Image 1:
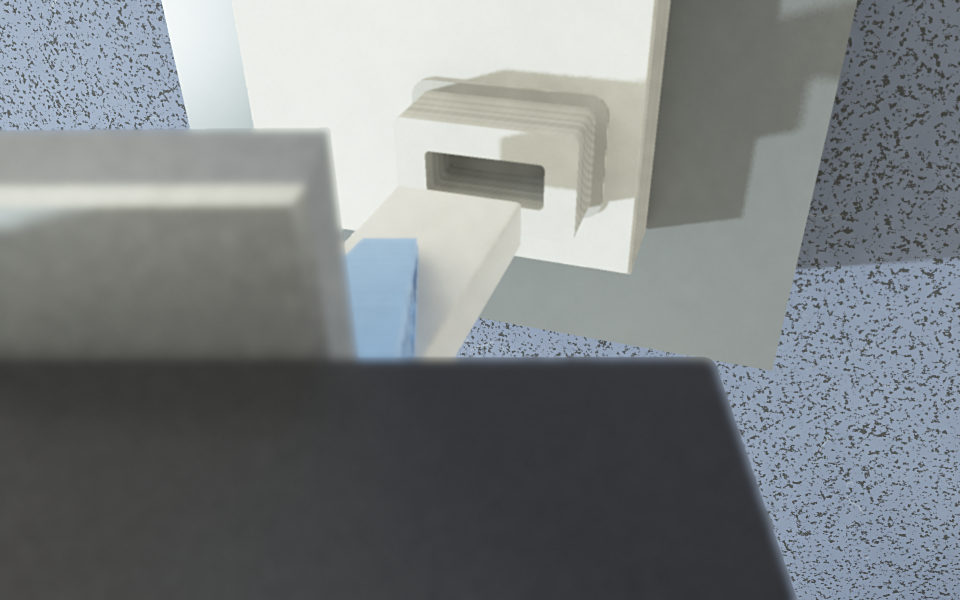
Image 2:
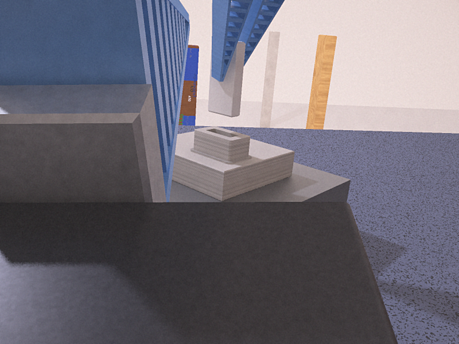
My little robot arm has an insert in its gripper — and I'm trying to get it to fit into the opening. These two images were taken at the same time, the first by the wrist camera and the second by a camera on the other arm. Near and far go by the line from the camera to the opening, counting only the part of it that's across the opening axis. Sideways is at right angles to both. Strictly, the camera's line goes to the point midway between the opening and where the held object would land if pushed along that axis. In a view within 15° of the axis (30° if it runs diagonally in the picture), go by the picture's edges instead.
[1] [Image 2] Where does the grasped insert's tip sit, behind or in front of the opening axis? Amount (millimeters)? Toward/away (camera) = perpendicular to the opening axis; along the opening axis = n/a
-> 0 mm

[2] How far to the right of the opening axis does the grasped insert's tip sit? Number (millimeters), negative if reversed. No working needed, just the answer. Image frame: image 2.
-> 0

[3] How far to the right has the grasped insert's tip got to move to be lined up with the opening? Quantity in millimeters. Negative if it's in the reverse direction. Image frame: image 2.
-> 0

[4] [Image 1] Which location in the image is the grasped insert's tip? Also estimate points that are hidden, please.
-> [459, 213]

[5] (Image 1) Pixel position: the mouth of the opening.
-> [483, 180]

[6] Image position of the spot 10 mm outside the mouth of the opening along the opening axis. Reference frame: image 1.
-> [464, 207]

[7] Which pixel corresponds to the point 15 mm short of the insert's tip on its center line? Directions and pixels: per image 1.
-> [424, 260]

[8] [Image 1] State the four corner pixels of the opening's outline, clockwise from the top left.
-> [424, 150], [545, 165], [543, 211], [426, 194]

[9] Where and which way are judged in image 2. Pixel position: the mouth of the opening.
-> [222, 132]

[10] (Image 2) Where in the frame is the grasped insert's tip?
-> [223, 114]

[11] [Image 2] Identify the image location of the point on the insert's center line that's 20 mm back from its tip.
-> [225, 81]

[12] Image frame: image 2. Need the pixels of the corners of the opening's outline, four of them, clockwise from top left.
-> [205, 130], [214, 128], [239, 135], [230, 137]

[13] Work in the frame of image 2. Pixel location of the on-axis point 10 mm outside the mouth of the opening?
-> [223, 117]

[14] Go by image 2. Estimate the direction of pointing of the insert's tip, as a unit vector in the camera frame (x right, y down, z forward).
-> [-0.07, 0.94, 0.32]

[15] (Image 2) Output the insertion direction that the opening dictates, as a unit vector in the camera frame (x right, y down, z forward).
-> [-0.08, 0.94, 0.33]

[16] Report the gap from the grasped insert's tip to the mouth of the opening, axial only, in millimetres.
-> 12 mm

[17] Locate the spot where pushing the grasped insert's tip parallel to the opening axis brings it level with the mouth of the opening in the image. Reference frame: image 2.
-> [222, 132]

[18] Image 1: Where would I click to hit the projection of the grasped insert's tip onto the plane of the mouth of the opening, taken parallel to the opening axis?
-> [483, 180]
